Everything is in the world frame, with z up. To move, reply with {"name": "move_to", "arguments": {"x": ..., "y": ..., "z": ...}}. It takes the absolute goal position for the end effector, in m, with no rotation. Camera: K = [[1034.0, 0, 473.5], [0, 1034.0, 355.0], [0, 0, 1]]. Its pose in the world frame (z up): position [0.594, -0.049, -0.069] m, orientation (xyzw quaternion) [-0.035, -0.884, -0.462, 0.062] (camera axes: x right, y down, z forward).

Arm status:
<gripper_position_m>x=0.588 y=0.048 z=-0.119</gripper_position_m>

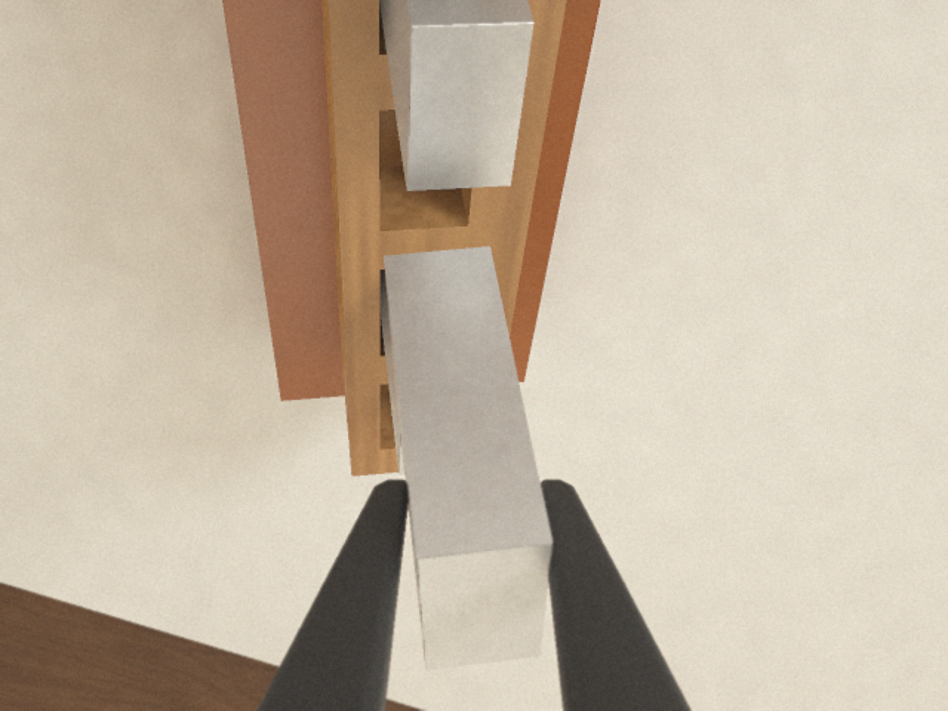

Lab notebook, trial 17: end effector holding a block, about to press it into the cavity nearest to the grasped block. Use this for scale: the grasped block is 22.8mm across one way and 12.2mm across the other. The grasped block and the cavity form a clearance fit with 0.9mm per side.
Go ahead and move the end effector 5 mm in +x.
{"name": "move_to", "arguments": {"x": 0.593, "y": 0.048, "z": -0.119}}

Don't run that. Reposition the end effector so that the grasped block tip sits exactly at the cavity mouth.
{"name": "move_to", "arguments": {"x": 0.586, "y": 0.057, "z": -0.153}}
